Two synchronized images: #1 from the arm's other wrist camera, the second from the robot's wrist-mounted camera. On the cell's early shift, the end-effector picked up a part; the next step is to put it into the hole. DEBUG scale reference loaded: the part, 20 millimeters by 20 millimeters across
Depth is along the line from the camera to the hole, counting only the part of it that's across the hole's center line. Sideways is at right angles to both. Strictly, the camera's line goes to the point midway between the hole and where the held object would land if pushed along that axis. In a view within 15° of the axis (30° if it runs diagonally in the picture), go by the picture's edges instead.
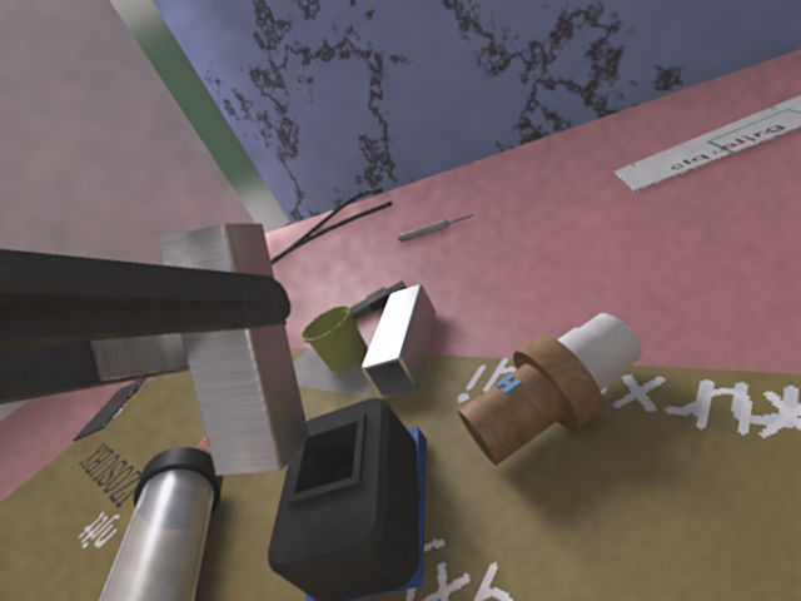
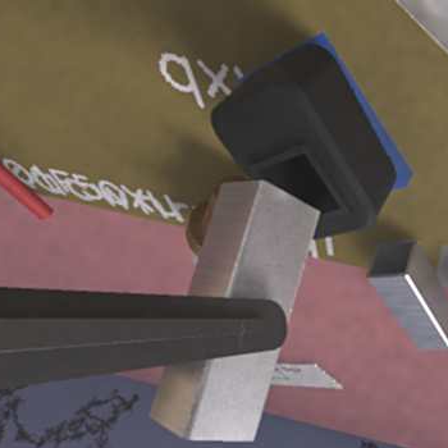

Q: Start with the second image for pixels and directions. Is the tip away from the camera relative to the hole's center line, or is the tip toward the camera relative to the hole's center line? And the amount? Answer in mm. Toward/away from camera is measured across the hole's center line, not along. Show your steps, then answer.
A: The second image: tip at (271, 198), hole at (299, 189)
The first image: tip at (265, 453), hole at (327, 455)
Let g be the gap along the axis, d the offset away from the second image's camera, and s the offset to the right in the second image
s ≈ -4.8 mm
In the second image it looks 6.5 mm out along the axis: 0.73 g + 0.68 d + 0.01 s = 6.5
In the first image it looks -11.4 mm across the axis (right is positive): 0.95 d + 0.31 s = -11.4
Solving: g = 18.7 mm, d = -10.4 mm
Final answer: Toward, 10.4 mm
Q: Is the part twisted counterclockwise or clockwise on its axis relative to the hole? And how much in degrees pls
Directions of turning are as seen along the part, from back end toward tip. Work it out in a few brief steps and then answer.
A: Across its tip, its midline runs from (240, 181) to (298, 212)
Matched to the hole, that would run from (240, 181) to (299, 212)
So it's rolled about 1° clockwise
Final answer: Clockwise, 1°
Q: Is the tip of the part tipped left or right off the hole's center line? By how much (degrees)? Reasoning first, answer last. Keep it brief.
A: Tip at (271, 198)
50 mm back along its center line: (217, 378)
If it were straight, that would be at (157, 343)
The difference has a component of 72.8 px right
At about 4.45 px/mm, that's 72.8 / 4.45 = 16.4 mm
Its back end leans asin(16.4 / 50) = 19° that way, so its tip points left
Final answer: Left, 19°
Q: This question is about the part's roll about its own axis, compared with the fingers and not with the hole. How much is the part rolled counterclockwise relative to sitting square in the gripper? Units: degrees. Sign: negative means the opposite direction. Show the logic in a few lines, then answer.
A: Across its tip, its midline runs from (240, 181) to (298, 212)
Square in the fingers, that would run from (244, 181) to (294, 212)
So it's rolled about 10° counterclockwise
Final answer: 10
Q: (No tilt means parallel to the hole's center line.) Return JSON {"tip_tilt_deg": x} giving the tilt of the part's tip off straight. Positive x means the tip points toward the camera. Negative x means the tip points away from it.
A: {"tip_tilt_deg": 25}
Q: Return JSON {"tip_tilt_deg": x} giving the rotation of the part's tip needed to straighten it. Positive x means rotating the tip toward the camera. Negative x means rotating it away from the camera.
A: {"tip_tilt_deg": -25}
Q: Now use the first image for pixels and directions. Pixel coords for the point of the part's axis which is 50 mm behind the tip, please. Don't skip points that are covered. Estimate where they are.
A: (224, 279)
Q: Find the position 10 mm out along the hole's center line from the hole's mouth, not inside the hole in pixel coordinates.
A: (309, 437)
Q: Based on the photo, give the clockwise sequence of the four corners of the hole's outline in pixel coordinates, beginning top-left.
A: (305, 437), (357, 420), (352, 477), (294, 494)
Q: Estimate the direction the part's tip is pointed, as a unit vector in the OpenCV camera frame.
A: [0.18, 0.97, 0.14]
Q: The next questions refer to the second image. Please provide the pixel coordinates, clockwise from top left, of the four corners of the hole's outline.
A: (257, 170), (304, 153), (341, 208), (295, 220)
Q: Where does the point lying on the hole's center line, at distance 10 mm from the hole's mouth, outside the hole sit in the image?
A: (285, 209)
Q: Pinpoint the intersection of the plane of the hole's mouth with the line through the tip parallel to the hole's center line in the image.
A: (301, 160)
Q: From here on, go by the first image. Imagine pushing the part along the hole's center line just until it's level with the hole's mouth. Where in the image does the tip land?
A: (302, 487)
